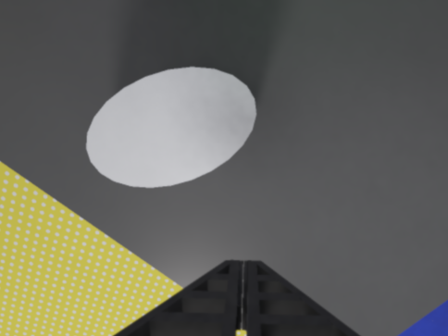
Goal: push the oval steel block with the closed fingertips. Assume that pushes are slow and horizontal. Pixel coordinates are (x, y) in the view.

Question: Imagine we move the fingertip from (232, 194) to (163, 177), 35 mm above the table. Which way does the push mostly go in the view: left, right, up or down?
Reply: left

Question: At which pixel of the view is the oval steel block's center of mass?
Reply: (176, 127)

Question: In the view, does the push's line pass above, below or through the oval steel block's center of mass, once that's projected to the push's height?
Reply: Below it

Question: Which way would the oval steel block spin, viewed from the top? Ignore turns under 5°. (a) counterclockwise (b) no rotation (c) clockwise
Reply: c
